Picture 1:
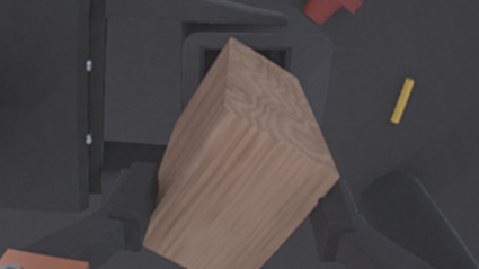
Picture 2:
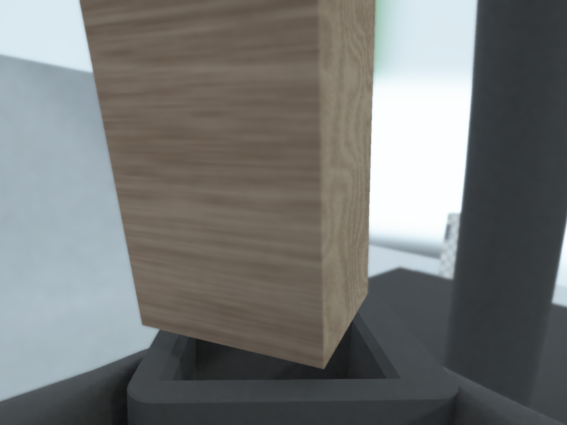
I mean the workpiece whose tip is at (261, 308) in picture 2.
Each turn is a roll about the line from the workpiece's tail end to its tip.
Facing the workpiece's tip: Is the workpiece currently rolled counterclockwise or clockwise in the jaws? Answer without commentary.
counterclockwise
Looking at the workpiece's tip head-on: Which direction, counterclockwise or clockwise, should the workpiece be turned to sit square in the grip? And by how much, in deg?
clockwise, 29°
